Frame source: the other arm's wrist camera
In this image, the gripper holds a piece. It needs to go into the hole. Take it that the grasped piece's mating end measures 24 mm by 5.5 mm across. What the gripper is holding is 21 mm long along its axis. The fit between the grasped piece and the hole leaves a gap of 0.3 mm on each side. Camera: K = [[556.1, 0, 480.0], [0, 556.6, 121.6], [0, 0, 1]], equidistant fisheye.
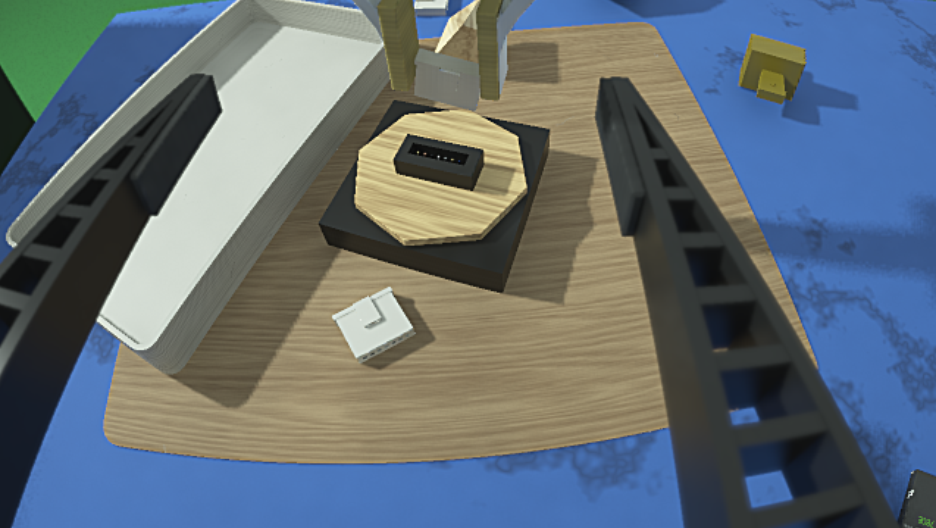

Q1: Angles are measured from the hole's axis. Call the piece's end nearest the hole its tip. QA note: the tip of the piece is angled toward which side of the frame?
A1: Left

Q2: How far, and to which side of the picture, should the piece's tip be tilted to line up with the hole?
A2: 9° to the right

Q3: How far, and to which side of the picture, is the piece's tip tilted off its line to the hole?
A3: 9° to the left

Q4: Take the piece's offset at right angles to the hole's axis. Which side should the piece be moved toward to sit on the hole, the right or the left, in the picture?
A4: left

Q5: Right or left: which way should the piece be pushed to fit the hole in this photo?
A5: It should be pushed to the left.

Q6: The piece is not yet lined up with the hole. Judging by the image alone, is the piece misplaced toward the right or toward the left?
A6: Toward the right

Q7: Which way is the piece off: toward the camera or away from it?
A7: Away from the camera, 3.7 mm.

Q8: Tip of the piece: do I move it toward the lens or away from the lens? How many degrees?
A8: Toward the lens, 13°

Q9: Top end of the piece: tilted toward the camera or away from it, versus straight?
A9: Toward

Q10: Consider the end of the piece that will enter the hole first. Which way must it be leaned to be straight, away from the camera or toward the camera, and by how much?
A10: Toward the camera, 13°

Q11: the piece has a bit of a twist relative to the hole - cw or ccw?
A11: ccw

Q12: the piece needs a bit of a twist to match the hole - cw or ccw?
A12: cw
